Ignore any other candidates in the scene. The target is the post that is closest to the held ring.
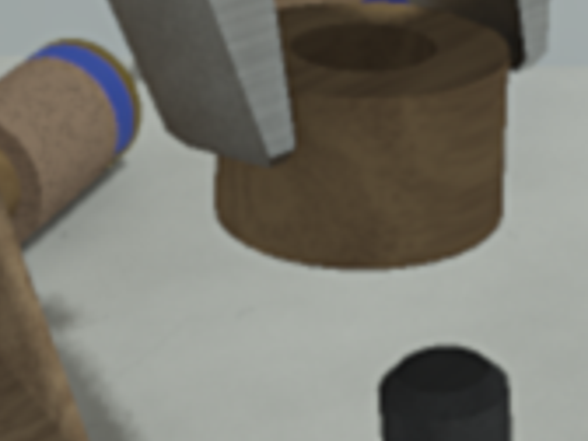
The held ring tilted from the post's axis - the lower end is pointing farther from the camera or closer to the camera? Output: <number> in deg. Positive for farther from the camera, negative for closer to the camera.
-2
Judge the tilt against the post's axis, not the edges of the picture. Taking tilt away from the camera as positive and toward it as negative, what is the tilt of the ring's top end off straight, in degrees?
+2°
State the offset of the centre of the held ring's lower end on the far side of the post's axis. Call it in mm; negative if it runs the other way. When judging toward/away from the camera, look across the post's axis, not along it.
8
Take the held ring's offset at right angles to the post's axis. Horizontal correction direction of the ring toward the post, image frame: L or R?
R
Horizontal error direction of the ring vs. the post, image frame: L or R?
L
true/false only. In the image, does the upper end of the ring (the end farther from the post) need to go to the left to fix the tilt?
true
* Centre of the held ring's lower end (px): (358, 209)
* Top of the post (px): (442, 368)
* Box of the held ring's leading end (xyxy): [214, 155, 502, 272]
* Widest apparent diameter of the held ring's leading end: 288 px
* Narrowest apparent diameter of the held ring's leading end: 117 px
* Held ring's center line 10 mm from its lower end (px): (361, 110)
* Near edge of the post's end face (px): (444, 393)
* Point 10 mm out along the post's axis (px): (435, 270)
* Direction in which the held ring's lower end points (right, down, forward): [-0.03, 0.98, 0.18]
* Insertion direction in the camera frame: [0.06, 0.98, 0.21]
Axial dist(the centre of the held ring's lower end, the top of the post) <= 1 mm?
No
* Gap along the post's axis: 13 mm
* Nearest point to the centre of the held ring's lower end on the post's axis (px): (433, 242)
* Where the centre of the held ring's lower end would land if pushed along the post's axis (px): (368, 330)
